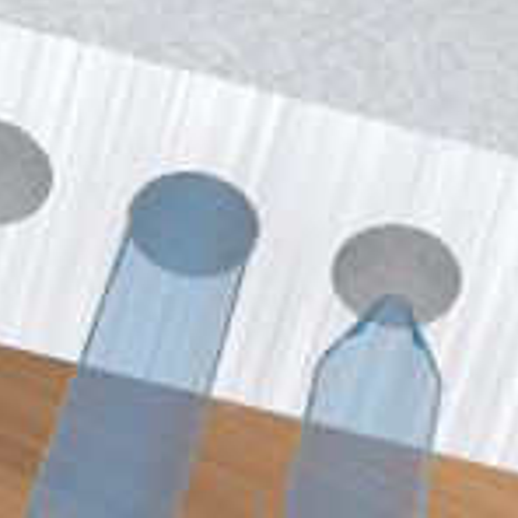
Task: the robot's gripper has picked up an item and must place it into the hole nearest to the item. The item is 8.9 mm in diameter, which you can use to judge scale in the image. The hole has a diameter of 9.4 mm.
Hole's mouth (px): (396, 276)
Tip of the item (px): (393, 306)
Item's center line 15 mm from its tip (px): (362, 459)
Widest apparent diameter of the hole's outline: 131 px
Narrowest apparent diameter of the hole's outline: 103 px
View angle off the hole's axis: 40°
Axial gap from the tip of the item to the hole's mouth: 2.3 mm
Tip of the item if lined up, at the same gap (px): (392, 298)
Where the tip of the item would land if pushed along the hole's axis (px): (397, 284)
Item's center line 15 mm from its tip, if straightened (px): (362, 459)
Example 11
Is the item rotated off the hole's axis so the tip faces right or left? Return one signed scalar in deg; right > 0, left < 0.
0
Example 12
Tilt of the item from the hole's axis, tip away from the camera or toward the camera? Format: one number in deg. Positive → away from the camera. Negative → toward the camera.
0
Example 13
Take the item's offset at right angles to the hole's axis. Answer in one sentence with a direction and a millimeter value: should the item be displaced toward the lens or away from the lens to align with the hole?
It should be displaced 0.7 mm toward the lens.
